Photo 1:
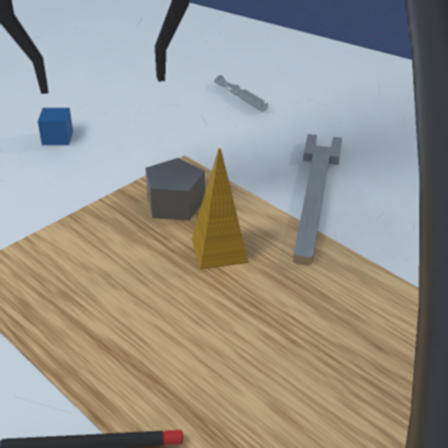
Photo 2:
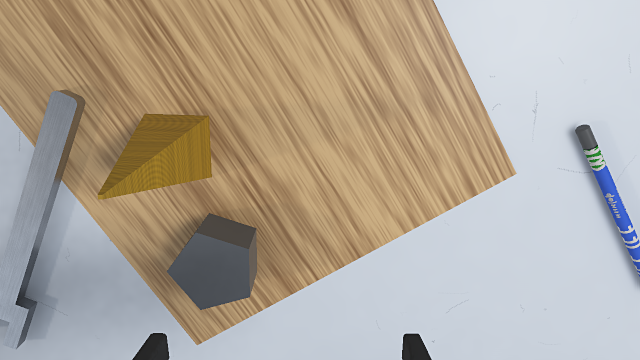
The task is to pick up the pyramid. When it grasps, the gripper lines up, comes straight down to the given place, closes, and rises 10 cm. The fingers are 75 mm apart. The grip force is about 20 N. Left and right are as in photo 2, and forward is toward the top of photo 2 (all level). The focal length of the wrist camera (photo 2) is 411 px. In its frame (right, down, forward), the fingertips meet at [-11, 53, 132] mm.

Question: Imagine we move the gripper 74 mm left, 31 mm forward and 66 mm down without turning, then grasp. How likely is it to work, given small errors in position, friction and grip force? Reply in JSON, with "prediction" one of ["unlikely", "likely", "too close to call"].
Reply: {"prediction": "likely"}

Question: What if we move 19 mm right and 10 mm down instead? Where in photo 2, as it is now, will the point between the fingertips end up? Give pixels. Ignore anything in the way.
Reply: [342, 326]

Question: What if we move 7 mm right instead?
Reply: [308, 346]

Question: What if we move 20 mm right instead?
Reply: [346, 346]

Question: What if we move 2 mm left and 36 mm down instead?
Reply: [288, 286]

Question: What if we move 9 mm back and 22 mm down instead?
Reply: [290, 328]

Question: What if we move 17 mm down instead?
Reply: [289, 315]

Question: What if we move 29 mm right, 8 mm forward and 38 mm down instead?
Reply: [363, 265]
